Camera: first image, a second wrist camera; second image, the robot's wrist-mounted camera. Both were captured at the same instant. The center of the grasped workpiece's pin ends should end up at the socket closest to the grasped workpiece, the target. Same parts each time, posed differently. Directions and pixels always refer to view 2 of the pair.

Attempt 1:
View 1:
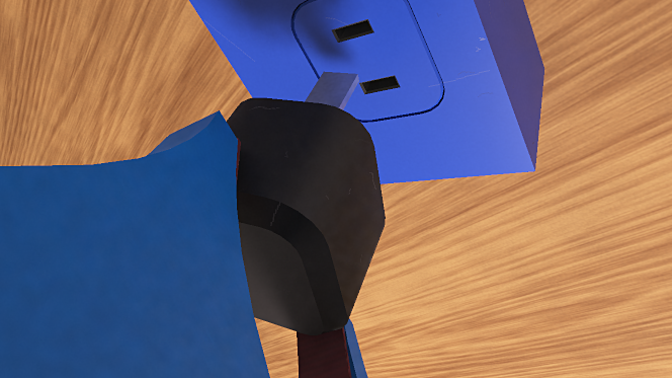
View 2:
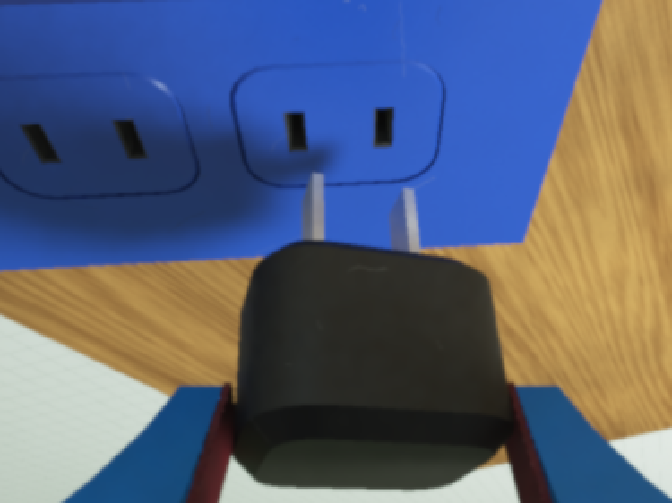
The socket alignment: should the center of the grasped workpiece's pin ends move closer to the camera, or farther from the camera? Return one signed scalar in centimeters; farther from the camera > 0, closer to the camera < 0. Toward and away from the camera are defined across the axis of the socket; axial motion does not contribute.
-0.13
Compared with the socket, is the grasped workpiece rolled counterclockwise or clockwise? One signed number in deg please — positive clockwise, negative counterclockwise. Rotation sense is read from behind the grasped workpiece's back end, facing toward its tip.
17
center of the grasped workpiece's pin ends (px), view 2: (357, 193)
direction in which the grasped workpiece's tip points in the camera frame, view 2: [-0.05, -0.85, 0.52]

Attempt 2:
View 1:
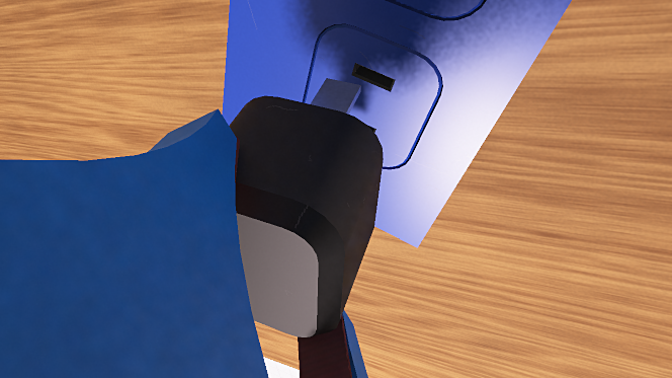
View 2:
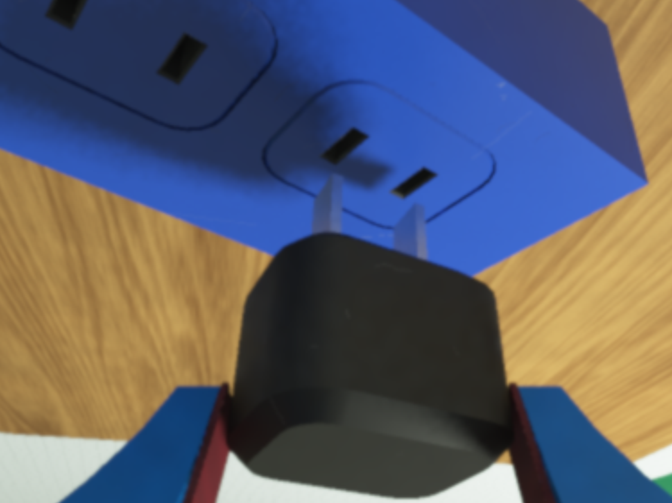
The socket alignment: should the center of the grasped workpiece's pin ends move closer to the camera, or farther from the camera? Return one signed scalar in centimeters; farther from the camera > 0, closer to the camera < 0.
-0.20
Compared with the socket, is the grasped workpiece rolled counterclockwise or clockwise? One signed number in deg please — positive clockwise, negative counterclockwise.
-11
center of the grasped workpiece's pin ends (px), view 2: (369, 201)
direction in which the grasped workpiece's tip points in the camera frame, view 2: [0.00, -0.82, 0.57]

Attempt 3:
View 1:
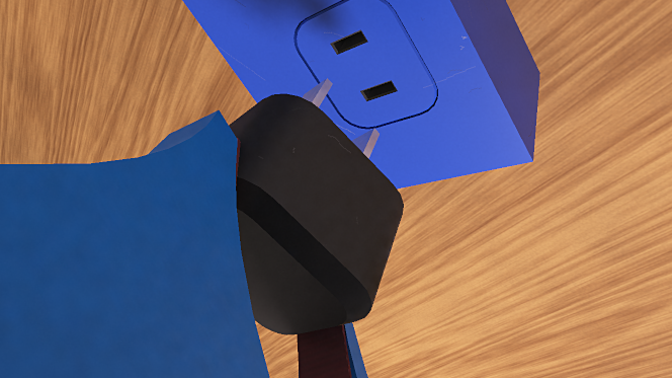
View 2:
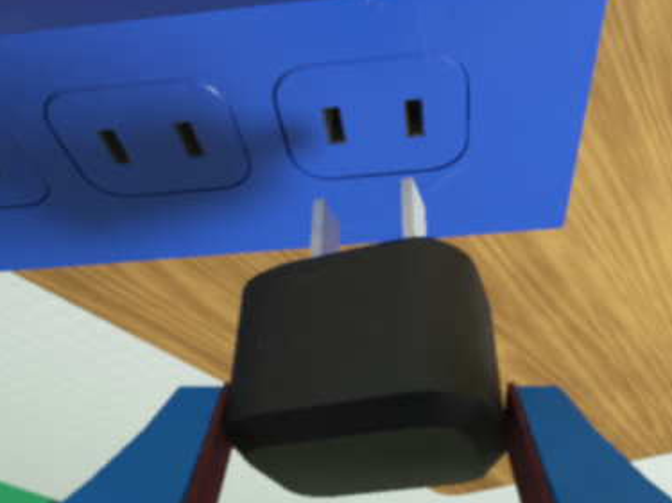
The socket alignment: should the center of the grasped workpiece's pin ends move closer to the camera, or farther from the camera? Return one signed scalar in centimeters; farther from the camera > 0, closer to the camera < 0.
0.14
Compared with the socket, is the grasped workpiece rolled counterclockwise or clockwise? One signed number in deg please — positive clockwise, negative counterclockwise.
-12
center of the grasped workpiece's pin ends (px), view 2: (369, 201)
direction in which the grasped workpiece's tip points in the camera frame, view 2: [0.00, -0.82, 0.57]

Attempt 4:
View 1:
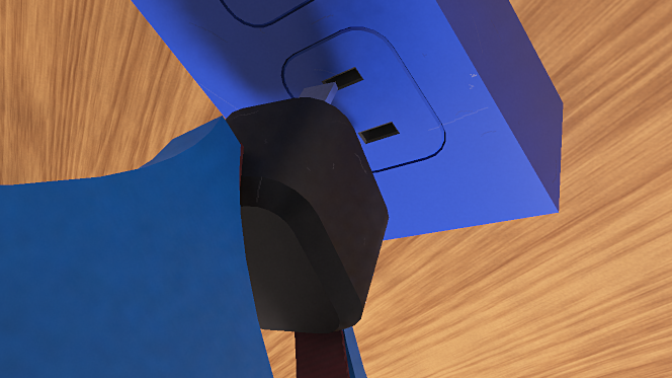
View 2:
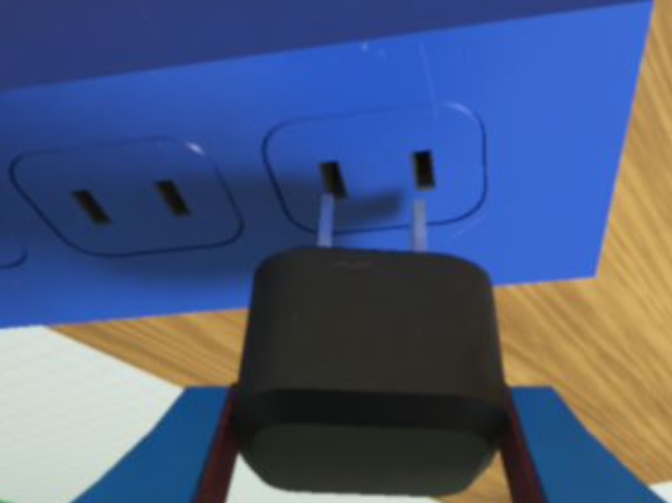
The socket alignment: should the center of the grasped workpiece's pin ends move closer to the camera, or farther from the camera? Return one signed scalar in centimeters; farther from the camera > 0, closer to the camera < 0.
-0.44
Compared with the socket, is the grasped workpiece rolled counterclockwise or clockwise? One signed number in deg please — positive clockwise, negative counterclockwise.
13
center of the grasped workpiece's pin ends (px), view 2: (372, 210)
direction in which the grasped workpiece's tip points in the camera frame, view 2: [0.01, -0.78, 0.63]
